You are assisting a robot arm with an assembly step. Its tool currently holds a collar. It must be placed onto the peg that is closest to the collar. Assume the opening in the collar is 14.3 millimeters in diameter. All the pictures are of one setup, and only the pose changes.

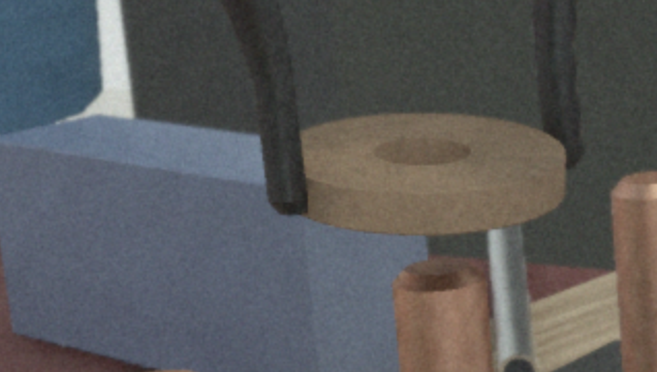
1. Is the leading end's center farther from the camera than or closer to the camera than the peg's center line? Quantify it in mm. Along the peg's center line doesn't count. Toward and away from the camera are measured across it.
farther, 3 mm
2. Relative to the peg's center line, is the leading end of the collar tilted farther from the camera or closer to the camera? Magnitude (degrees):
farther, 5°

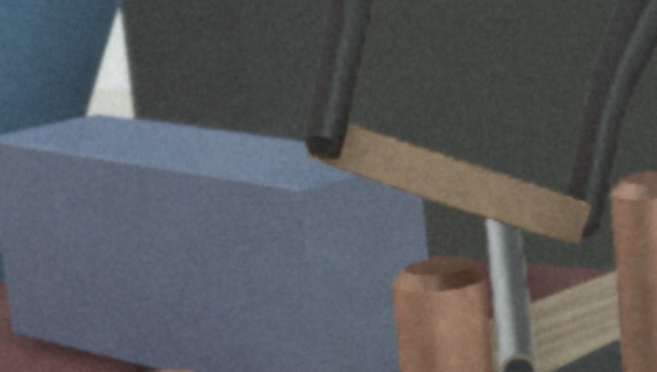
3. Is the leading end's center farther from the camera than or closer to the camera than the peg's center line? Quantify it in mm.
farther, 2 mm
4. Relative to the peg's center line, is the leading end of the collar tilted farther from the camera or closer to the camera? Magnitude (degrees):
closer, 11°

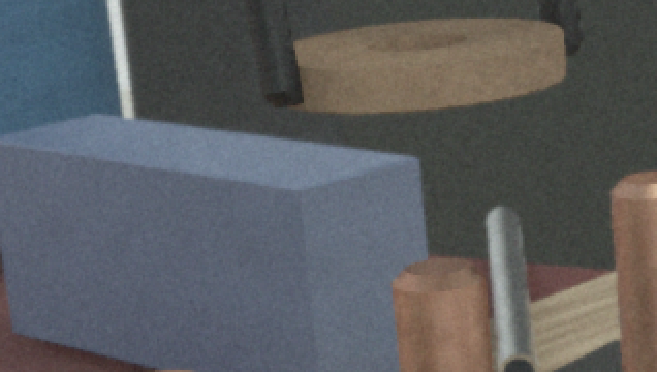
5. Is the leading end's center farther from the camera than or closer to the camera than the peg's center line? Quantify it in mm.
0 mm
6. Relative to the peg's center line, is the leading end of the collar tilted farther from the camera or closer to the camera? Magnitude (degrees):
0°
